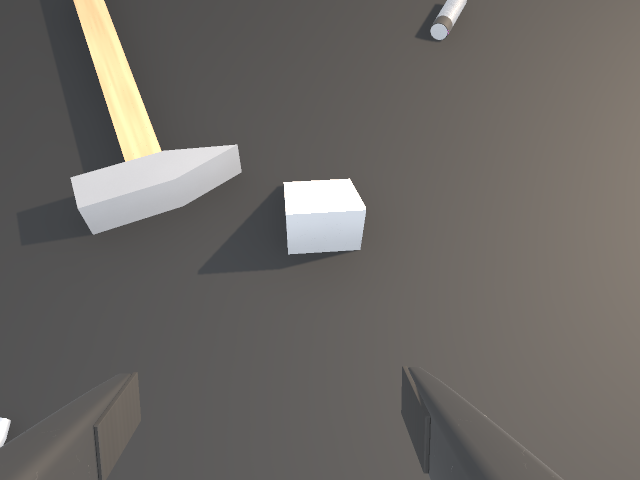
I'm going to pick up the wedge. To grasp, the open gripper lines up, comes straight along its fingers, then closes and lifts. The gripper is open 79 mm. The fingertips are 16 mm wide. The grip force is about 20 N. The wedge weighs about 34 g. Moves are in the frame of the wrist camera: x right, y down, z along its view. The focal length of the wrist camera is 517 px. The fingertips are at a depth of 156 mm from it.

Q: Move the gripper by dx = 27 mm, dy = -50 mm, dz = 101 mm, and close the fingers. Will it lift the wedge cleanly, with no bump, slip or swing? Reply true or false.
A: false

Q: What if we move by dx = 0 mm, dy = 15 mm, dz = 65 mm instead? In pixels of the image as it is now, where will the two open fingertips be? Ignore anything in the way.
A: (192, 385) and (377, 381)

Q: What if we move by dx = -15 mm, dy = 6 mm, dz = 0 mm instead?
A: (88, 415) and (351, 408)
